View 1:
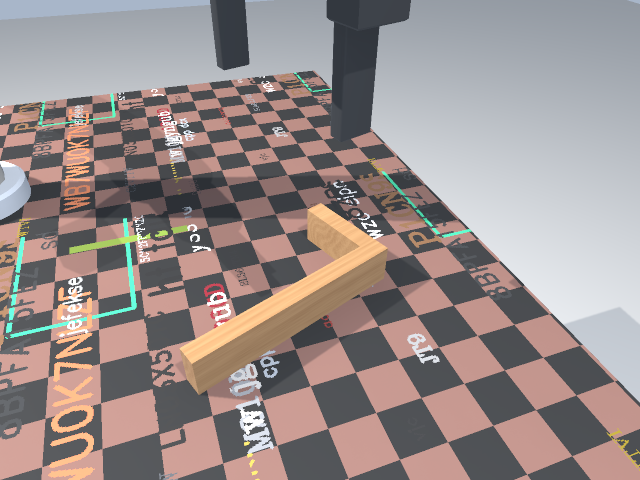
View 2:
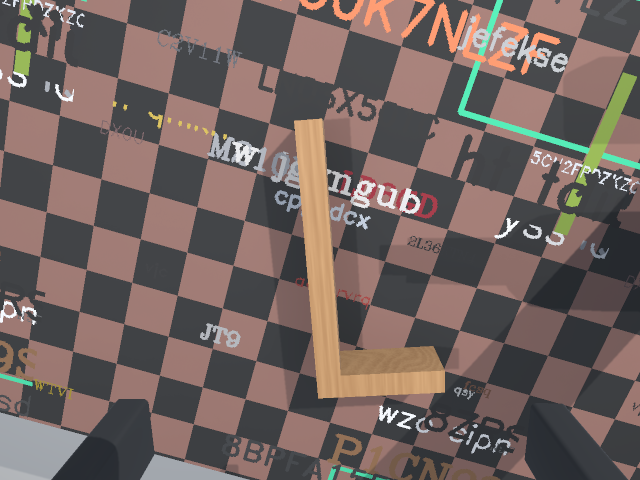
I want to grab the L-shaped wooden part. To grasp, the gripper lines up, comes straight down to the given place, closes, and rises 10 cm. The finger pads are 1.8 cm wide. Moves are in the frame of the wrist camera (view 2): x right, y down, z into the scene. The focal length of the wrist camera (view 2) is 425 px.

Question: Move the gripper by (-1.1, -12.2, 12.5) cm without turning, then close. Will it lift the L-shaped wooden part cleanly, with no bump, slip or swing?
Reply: Yes.
